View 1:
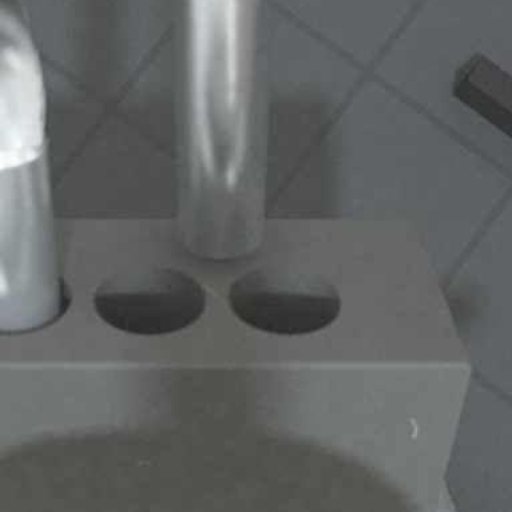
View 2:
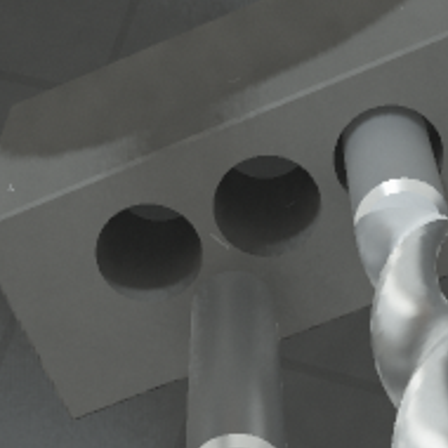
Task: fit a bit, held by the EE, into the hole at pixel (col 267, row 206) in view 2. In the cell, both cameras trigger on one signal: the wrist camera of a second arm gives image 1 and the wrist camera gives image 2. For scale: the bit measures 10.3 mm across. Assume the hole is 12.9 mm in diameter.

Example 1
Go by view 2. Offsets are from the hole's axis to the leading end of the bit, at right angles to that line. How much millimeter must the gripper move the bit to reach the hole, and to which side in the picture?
4.1 mm to the right

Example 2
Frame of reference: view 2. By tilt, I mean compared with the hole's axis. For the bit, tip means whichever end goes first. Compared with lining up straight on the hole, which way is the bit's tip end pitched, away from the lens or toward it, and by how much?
Away from the lens, 3.7°

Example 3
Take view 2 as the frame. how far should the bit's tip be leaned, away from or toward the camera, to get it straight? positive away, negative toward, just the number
-3.7°

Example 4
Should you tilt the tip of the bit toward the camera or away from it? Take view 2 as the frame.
toward

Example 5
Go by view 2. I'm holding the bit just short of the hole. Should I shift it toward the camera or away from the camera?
I should shift it toward the camera.

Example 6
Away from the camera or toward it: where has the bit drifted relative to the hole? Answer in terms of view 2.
Away from it
